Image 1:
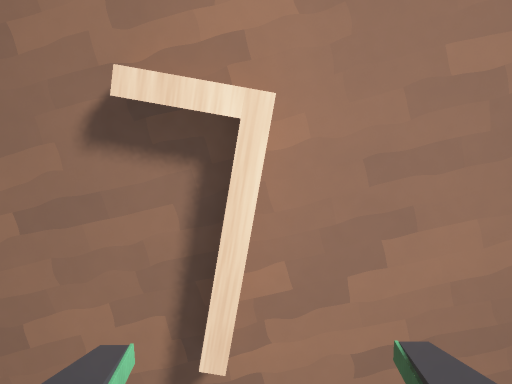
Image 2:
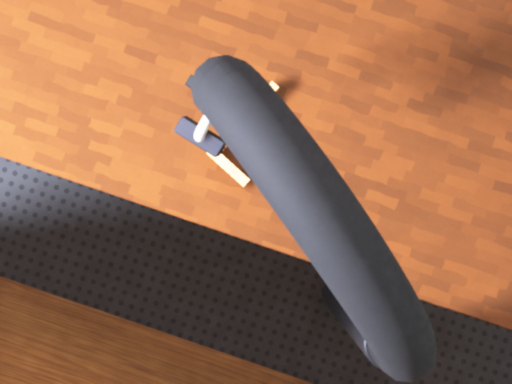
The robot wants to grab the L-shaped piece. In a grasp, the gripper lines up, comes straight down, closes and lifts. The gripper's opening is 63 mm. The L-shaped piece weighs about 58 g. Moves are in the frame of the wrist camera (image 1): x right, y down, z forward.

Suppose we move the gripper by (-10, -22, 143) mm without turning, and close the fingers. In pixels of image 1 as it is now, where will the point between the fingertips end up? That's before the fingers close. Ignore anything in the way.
(242, 221)

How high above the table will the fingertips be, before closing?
9 mm

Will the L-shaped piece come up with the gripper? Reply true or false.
true

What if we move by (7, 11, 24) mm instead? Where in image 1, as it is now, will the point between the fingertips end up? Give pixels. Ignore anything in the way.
(285, 358)

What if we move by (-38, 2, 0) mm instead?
(108, 361)
